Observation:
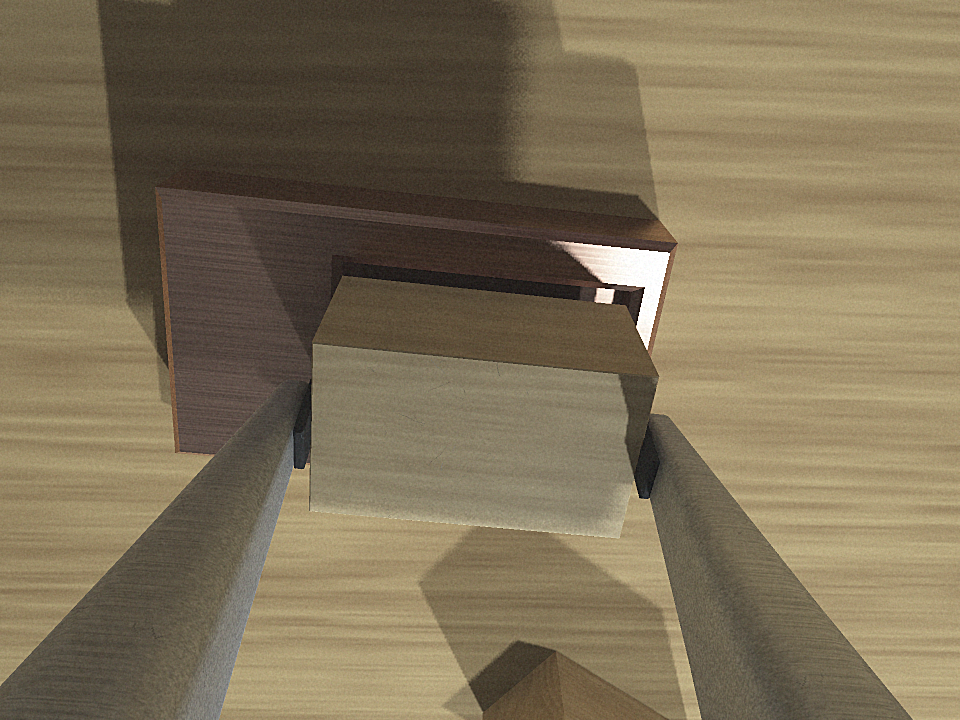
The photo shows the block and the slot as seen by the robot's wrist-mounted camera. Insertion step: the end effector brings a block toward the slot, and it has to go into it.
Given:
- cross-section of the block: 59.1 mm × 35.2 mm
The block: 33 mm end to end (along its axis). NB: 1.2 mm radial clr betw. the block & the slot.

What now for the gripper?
It's lined up and straight, so slide it straight in.
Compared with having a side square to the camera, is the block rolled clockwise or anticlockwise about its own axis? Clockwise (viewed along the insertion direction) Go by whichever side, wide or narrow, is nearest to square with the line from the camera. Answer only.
Clockwise
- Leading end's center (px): (476, 365)
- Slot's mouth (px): (479, 360)
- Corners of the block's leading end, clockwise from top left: (342, 275), (625, 304), (595, 446), (337, 421)
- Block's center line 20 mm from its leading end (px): (476, 411)
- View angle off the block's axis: 26.6 degrees
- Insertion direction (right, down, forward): [-0.01, -0.44, 0.90]
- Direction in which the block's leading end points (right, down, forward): [0.00, -0.44, 0.90]
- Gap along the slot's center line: 2 mm
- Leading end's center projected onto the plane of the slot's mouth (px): (476, 361)
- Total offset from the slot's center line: 1 mm
